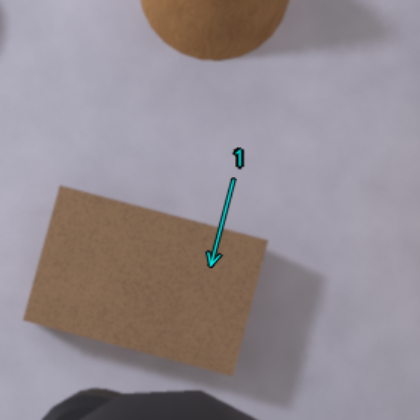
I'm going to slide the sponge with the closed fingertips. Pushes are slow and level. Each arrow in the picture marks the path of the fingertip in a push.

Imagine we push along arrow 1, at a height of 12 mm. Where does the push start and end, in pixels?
From (233, 179) to (210, 265)

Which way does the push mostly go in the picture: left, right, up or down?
down

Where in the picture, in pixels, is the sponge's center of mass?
(146, 282)

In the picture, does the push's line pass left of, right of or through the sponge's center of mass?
Right of it

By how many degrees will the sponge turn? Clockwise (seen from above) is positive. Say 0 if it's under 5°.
16
